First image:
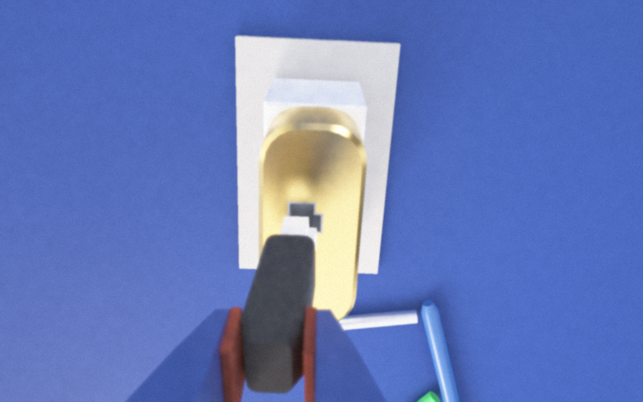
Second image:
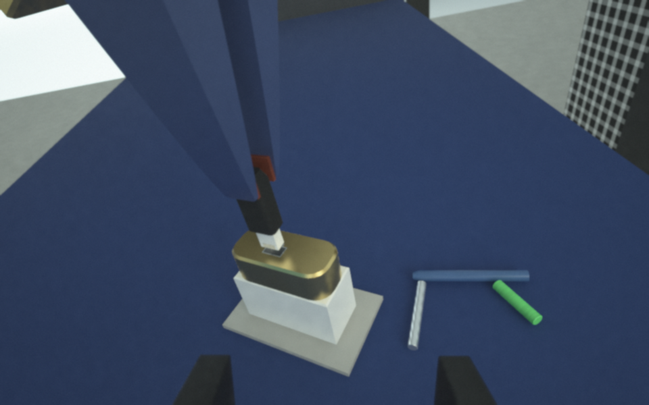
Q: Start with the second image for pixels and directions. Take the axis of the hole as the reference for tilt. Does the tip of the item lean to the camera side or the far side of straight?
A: It leans to the far side, by 4°.
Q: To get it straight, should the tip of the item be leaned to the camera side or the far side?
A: Lean it 4° to the camera side.
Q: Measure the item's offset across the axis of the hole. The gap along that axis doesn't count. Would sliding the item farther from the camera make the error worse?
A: No
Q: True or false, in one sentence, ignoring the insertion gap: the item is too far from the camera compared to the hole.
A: False, it is not too far from the camera.
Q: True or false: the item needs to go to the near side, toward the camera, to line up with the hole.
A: False
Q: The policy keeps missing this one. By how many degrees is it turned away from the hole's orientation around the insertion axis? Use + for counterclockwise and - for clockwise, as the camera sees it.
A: 3°
